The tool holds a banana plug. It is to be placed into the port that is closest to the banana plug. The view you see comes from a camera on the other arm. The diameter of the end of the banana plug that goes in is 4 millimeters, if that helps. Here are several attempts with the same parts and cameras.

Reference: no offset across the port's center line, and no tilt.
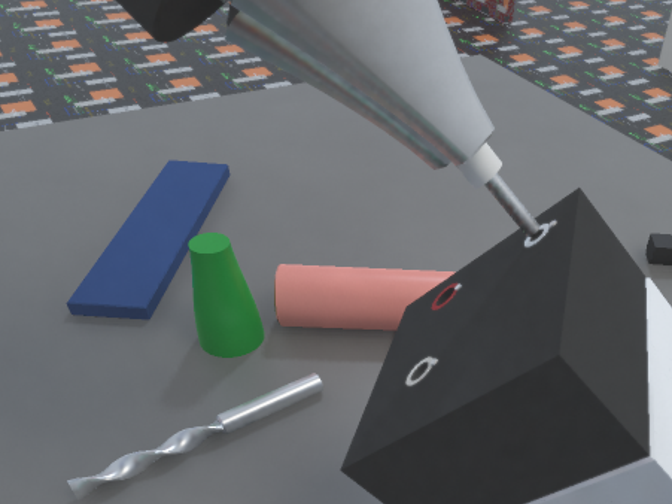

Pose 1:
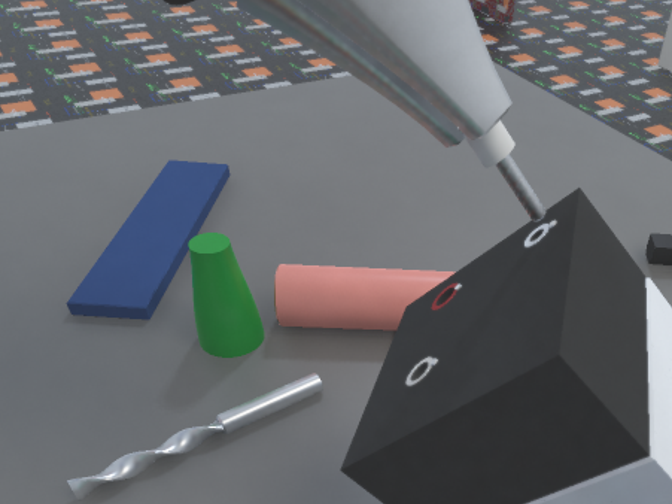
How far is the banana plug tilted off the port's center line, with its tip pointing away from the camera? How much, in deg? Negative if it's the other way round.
3

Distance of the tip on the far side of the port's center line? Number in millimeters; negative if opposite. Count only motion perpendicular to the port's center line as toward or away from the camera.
0.4
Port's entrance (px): [536, 235]
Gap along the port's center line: 2.7 mm

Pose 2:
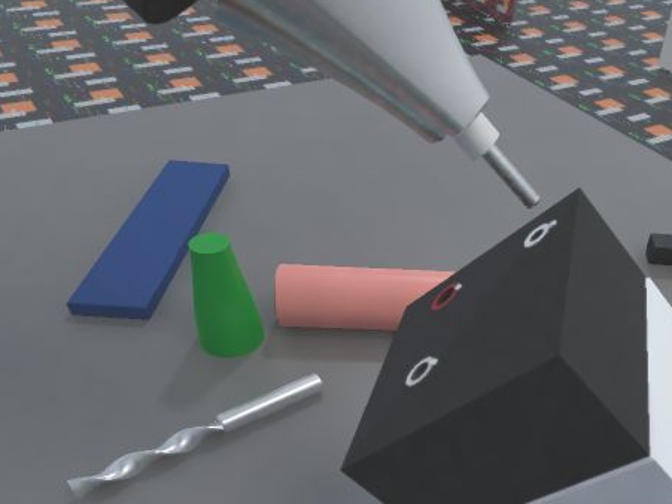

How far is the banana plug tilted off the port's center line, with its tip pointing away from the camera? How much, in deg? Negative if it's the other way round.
0

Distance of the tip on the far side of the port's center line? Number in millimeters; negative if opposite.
2.1
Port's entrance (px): [536, 235]
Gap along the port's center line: 5.5 mm

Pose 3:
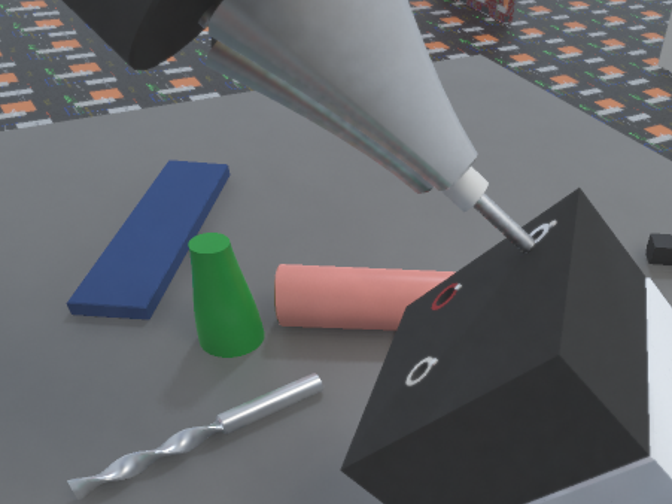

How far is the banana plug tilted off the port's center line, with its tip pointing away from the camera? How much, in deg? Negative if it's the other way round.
-2

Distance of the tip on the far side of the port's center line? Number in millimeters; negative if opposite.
-4.9
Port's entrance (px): [536, 235]
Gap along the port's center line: 0.3 mm
